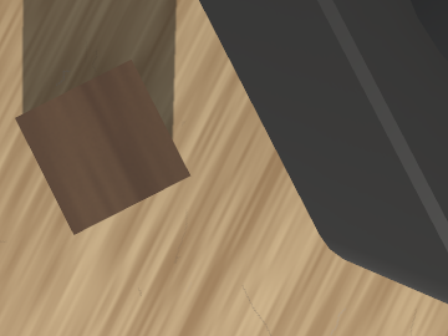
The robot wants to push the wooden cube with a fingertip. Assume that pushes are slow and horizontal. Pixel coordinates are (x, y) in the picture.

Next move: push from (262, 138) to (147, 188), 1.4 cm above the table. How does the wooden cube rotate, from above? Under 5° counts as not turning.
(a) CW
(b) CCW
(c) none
a
